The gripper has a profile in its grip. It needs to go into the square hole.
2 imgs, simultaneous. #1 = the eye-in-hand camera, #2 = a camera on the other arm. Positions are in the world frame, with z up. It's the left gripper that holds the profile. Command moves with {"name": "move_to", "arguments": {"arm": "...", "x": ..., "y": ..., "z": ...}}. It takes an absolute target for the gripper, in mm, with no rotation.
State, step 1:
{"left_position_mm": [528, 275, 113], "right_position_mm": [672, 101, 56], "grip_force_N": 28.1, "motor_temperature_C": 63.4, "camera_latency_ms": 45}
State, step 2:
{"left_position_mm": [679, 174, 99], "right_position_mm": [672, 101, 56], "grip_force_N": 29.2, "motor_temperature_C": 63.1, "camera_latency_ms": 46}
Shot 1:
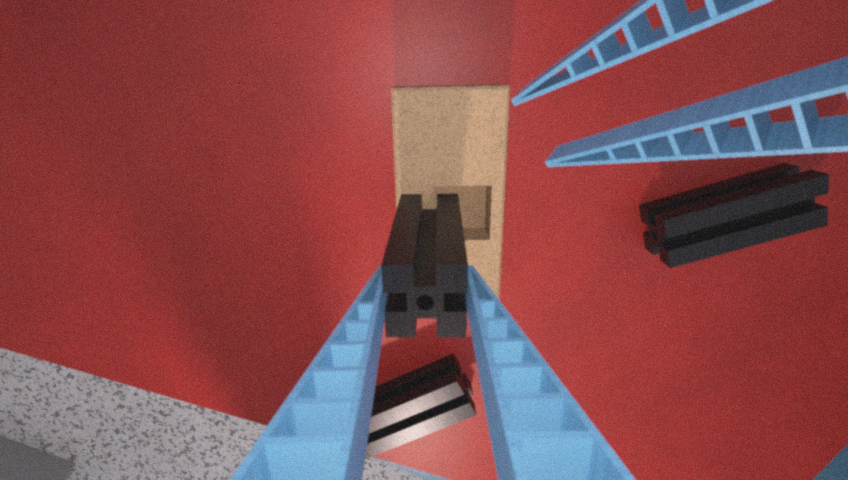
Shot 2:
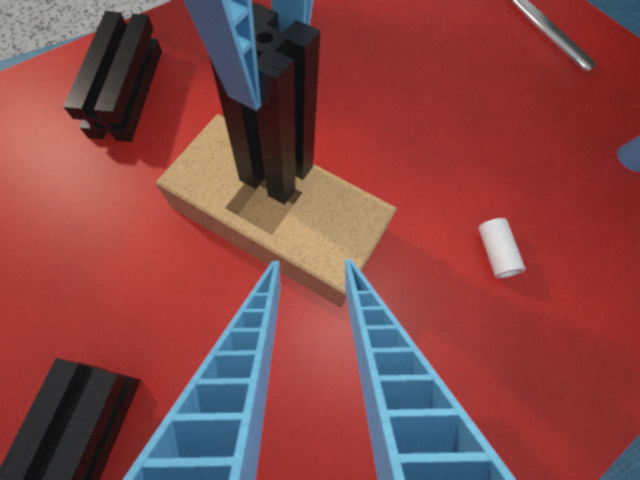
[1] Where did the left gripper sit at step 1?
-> [528, 275, 113]
